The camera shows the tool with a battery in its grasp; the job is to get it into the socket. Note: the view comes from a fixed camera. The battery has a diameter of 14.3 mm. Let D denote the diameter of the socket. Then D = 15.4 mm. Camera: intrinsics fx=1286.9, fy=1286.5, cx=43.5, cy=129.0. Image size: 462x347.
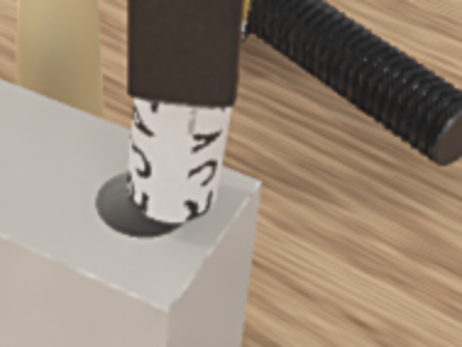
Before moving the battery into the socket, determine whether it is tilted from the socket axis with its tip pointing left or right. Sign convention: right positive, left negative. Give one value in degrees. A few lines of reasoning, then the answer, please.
Tip at (171, 189)
10 mm back along its center line: (177, 146)
If it were straight, that would be at (174, 142)
The difference has a component of 2.5 px right
At about 6.55 px/mm, that's 2.5 / 6.55 = 0.4 mm
Its rear end leans asin(0.4 / 10) = 2° that way, so its tip points left
=> -2
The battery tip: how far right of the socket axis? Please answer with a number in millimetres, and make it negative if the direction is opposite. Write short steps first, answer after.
Tip at (171, 189), socket at (143, 203)
Gap along the axis ≈ 3.6 mm
Pushed straight in, it lands at (170, 204)
Its miss has a component of 27.7 px right
Scale that way ≈ 6.24 px/mm
Offset = 27.7 / 6.24 = 4.4 mm
=> 4.4
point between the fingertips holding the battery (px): (192, 53)
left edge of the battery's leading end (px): (127, 185)
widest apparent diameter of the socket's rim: 95 px
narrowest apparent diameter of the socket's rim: 67 px
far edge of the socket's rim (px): (145, 170)
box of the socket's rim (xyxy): [95, 170, 190, 237]
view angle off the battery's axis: 41°
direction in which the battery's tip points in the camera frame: [-0.01, 0.69, 0.73]
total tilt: 5°
